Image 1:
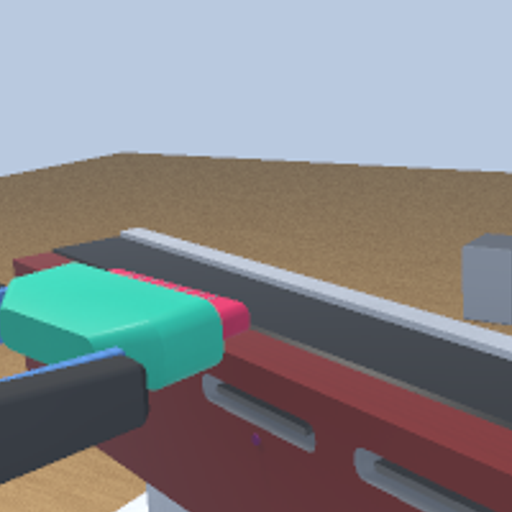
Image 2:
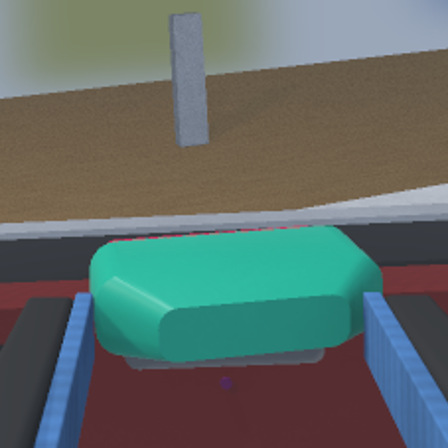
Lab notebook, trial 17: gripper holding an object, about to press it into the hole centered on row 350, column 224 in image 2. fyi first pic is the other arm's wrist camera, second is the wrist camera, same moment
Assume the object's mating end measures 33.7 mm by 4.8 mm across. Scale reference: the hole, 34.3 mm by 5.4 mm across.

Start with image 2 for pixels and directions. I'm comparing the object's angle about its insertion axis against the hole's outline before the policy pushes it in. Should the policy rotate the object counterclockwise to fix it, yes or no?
Yes.
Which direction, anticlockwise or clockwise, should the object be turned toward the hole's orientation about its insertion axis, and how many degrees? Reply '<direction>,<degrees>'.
anticlockwise,2
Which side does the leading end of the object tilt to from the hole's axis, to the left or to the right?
left
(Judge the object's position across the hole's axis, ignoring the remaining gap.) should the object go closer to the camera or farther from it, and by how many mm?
farther from the camera, 23.1 mm
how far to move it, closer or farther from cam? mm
farther, 23.1 mm
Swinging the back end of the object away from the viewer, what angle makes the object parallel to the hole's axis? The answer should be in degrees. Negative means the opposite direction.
-1
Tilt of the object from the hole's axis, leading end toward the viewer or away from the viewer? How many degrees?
toward, 1°
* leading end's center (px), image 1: (177, 298)
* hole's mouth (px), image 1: (254, 410)
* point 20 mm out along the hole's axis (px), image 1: (152, 447)
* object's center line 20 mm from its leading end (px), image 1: (71, 333)
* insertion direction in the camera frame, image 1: [0.75, -0.18, 0.64]
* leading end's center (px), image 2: (210, 247)
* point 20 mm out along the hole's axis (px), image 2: (234, 425)
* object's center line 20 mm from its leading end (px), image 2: (246, 310)
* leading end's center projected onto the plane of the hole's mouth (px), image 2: (206, 218)
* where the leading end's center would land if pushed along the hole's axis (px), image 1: (240, 282)
